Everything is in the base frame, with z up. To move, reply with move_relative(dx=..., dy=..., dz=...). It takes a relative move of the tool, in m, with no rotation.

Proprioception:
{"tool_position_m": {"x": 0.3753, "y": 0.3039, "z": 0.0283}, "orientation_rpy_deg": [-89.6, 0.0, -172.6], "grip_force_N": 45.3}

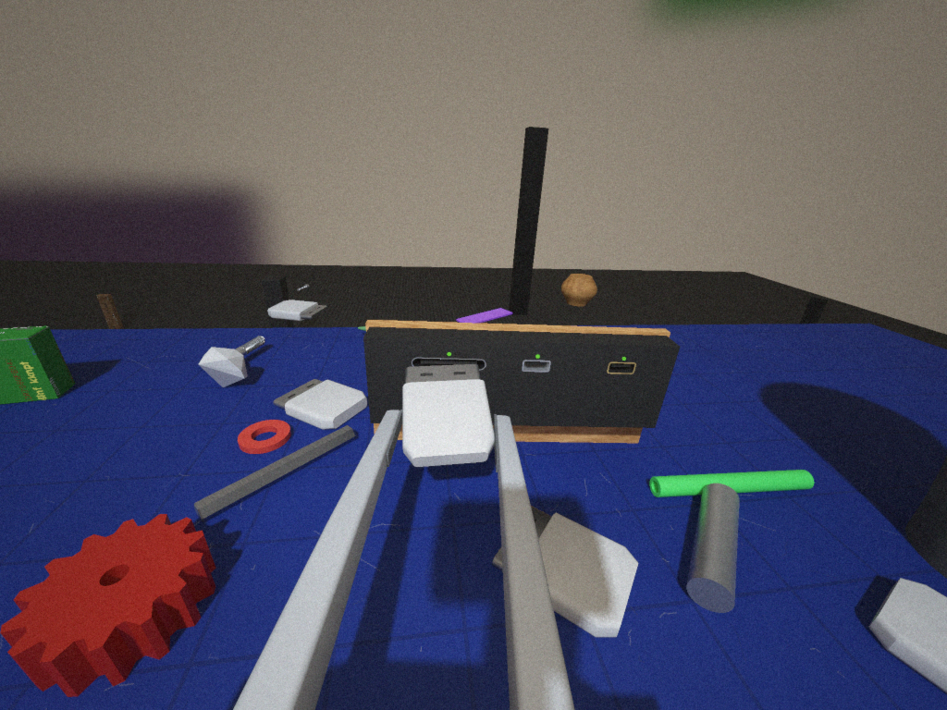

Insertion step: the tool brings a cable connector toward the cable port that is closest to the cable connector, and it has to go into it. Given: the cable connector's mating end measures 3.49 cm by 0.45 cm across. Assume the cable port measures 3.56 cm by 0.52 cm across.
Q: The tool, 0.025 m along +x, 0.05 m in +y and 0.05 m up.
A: move_relative(dx=0.0250, dy=0.0500, dz=0.0500)
